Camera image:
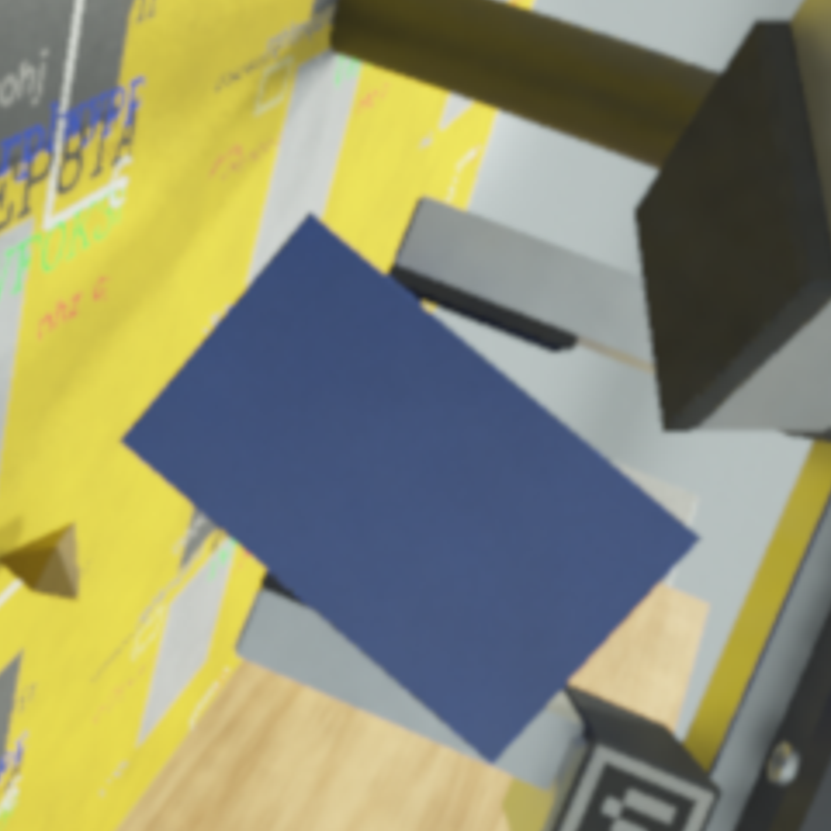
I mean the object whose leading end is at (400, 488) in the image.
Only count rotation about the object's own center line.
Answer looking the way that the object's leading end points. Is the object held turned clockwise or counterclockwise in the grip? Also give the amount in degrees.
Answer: 18° counterclockwise
